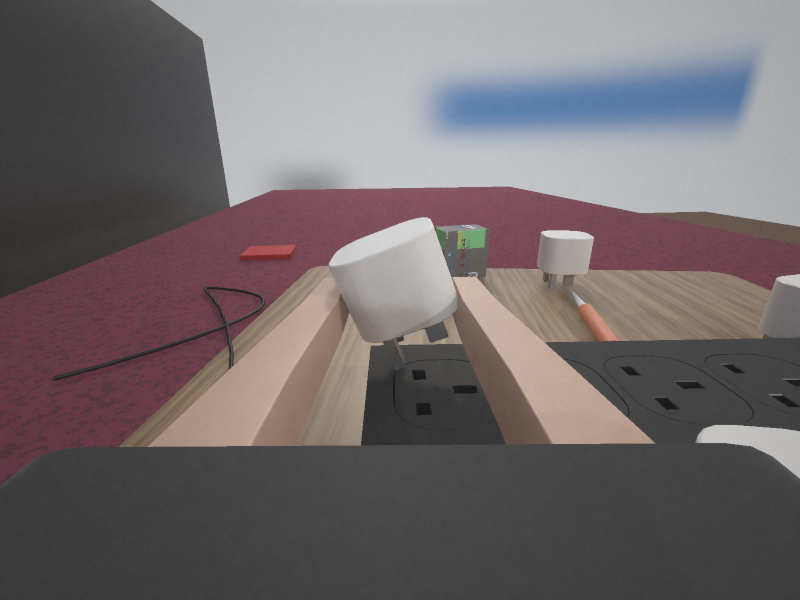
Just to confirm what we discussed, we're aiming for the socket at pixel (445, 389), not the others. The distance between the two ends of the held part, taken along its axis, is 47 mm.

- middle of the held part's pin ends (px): (422, 344)
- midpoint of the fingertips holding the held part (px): (400, 294)
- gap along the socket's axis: 11.1 mm
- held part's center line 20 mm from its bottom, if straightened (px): (422, 298)
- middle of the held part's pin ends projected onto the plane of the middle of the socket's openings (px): (421, 367)
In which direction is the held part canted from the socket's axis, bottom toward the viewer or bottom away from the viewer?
away
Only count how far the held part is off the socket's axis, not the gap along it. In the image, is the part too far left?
Yes
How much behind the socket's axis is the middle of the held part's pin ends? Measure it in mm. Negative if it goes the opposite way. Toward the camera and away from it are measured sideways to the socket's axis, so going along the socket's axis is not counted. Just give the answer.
15.3
